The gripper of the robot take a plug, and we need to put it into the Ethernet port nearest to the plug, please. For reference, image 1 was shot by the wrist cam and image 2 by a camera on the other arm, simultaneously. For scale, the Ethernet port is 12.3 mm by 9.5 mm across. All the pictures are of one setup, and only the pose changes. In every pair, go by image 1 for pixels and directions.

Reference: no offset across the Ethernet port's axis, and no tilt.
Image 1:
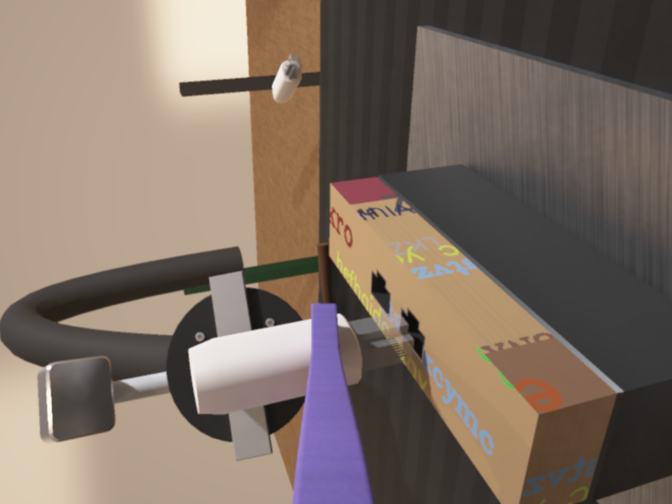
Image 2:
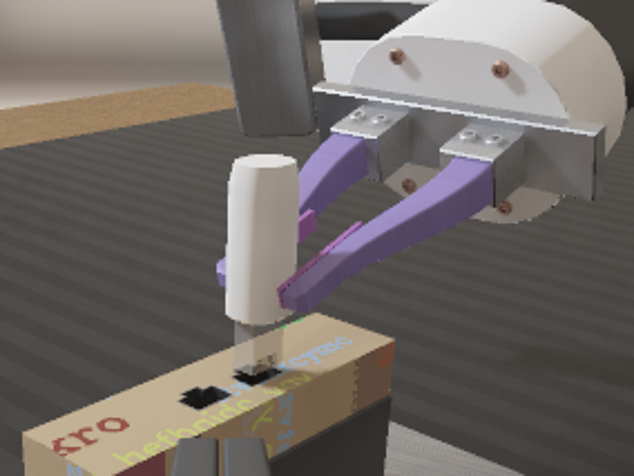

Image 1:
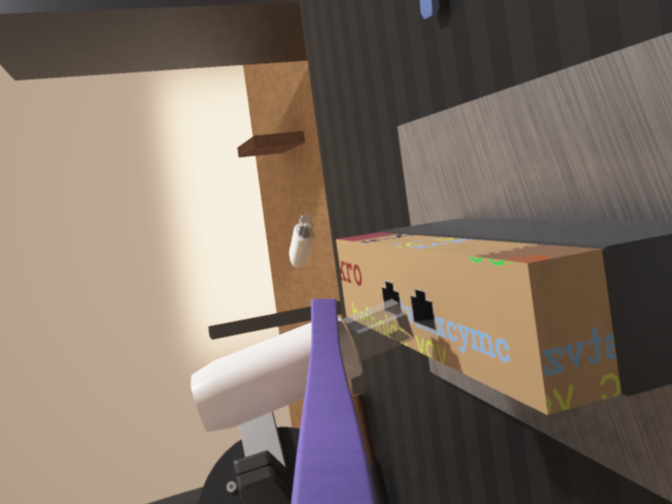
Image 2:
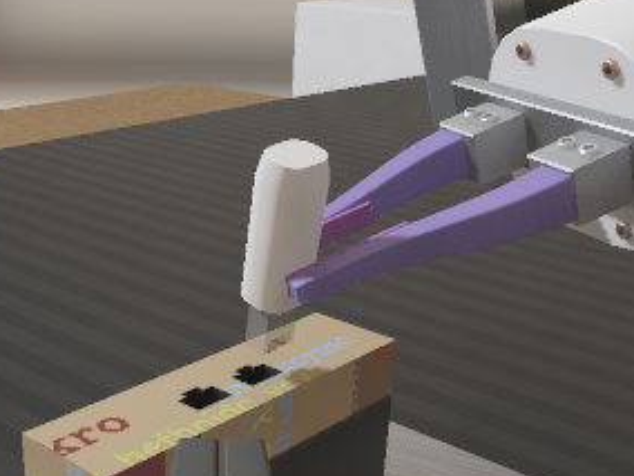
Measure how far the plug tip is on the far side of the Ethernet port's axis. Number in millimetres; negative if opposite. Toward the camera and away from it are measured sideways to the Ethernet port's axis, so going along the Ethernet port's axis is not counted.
-4.0
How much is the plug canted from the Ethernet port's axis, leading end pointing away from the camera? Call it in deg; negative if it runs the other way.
-10
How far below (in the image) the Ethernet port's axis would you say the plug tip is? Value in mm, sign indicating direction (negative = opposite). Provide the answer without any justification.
1.1
